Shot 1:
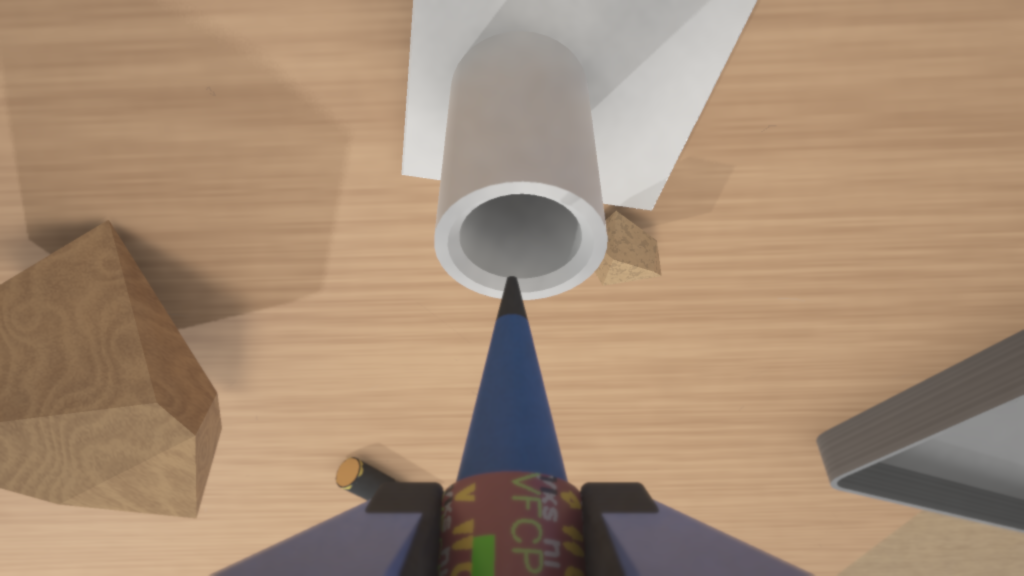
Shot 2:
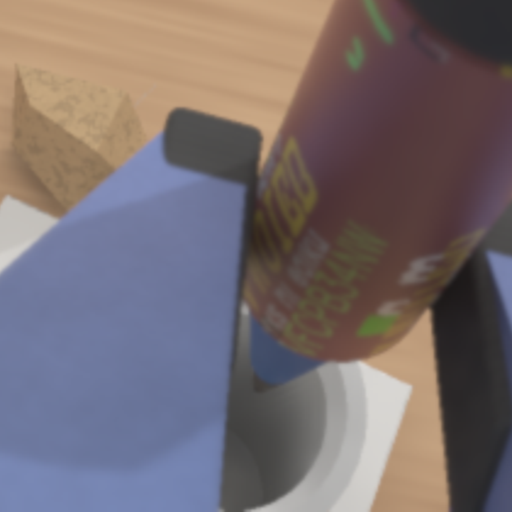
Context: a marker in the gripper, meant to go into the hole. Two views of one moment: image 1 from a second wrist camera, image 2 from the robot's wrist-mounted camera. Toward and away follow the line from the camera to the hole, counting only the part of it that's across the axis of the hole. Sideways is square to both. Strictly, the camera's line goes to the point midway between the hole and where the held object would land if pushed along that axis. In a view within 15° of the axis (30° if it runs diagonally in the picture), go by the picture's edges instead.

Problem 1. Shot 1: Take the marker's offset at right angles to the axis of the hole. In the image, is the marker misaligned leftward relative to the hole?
Yes
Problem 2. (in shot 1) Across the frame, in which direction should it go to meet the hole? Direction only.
right
